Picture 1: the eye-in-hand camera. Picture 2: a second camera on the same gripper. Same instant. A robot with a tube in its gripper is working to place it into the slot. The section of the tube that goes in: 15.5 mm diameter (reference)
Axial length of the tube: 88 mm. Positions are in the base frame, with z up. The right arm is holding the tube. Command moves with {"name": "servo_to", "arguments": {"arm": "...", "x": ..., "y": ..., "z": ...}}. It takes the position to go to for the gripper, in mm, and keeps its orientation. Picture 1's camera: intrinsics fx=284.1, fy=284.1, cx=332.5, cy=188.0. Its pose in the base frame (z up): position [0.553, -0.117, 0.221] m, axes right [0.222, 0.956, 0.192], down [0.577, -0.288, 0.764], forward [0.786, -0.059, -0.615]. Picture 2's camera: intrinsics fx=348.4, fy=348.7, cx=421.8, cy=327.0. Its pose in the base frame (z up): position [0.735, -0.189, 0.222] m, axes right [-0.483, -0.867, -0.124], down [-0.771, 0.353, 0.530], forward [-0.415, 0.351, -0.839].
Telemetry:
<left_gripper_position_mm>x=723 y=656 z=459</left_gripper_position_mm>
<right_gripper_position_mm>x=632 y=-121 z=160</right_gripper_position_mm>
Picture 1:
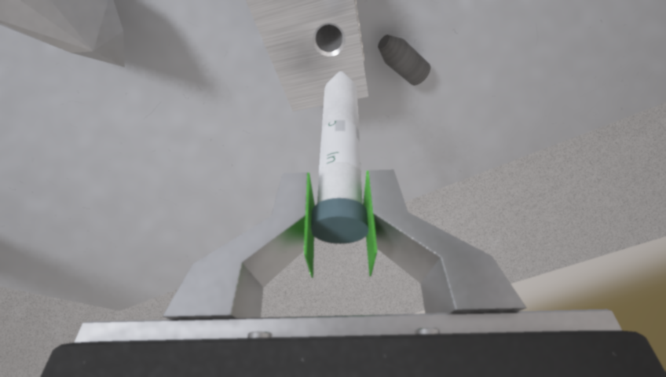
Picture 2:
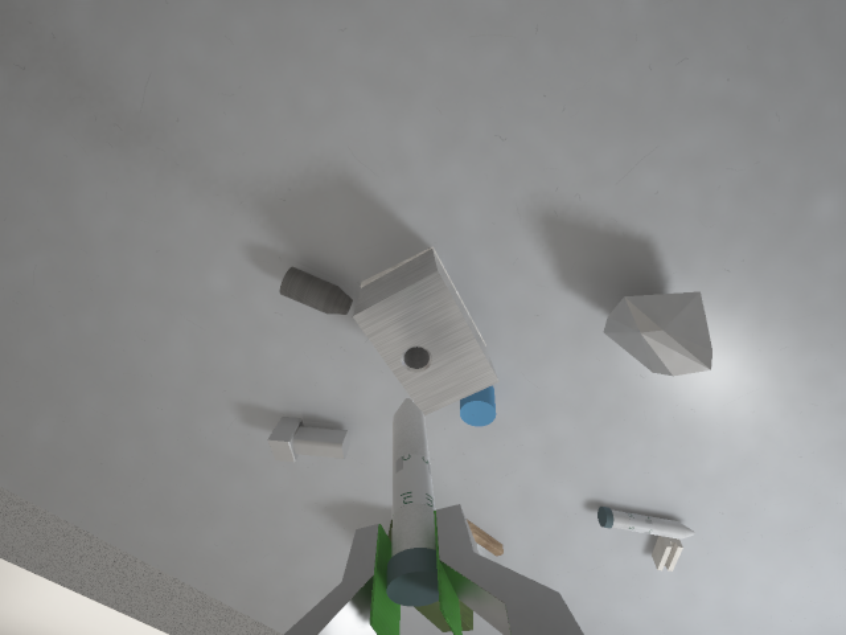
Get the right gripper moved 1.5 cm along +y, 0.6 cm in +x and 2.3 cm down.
{"name": "servo_to", "arguments": {"arm": "right", "x": 638, "y": -106, "z": 137}}
